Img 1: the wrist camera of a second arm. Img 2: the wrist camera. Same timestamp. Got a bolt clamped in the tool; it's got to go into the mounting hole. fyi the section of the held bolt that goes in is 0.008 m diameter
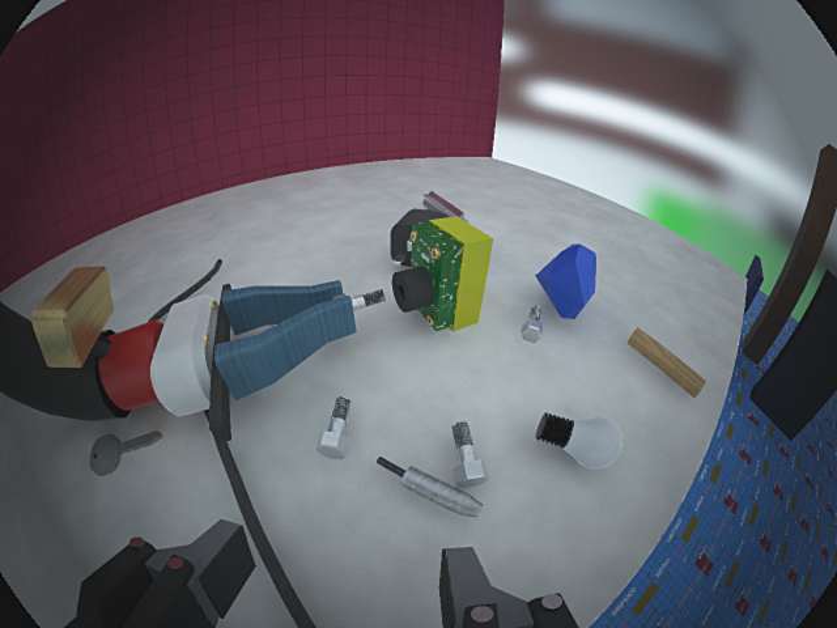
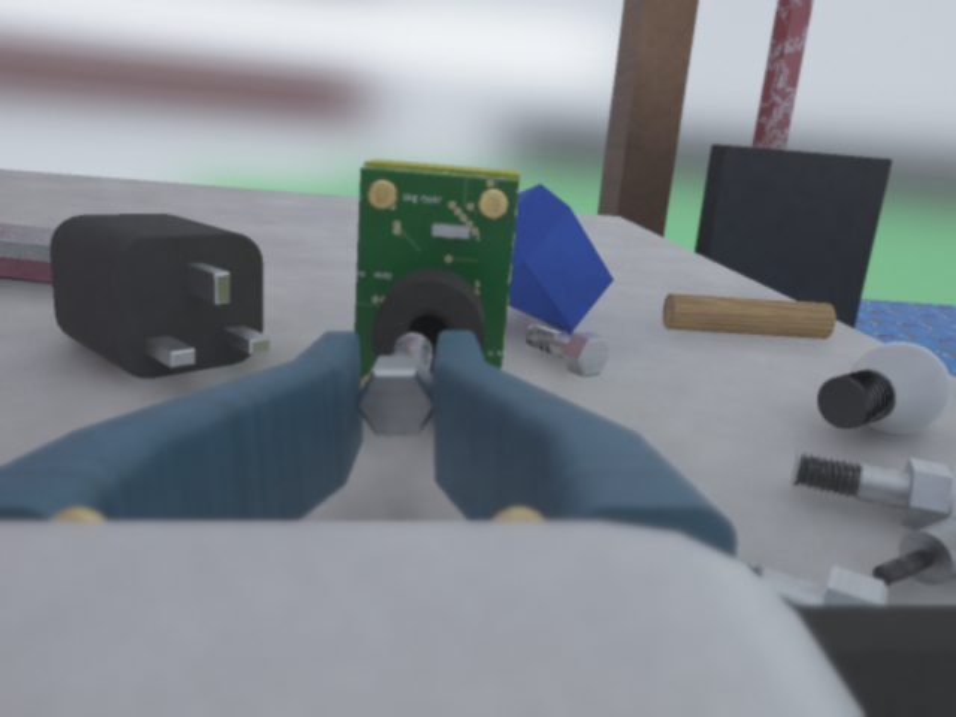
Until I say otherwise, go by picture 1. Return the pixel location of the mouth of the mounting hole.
[400, 292]
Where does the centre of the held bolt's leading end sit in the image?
[383, 295]
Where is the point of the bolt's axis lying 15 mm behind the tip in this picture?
[359, 302]
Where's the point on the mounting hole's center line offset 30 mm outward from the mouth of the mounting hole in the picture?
[351, 305]
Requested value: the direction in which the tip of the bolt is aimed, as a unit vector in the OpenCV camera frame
[0.90, -0.29, 0.34]
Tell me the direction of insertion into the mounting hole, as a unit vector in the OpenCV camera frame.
[0.88, -0.26, 0.39]
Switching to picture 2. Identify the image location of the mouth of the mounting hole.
[427, 337]
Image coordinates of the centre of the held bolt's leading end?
[413, 350]
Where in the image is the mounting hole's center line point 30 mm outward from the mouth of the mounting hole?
[417, 379]
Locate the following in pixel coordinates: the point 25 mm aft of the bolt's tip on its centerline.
[398, 396]
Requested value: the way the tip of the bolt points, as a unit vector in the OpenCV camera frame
[0.03, -0.33, 0.94]
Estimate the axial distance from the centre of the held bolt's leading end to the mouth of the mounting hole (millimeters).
9.8 mm
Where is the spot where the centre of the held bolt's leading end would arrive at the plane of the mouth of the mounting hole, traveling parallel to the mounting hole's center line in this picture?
[417, 338]
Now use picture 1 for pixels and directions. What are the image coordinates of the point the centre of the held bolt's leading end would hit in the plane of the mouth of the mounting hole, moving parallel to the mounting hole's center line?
[398, 291]
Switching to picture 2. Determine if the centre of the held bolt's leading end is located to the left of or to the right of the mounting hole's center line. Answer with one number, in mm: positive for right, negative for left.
-2.2
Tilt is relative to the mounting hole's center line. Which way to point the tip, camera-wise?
Away from the camera.
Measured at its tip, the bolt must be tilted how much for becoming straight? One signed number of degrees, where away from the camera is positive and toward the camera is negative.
+3°
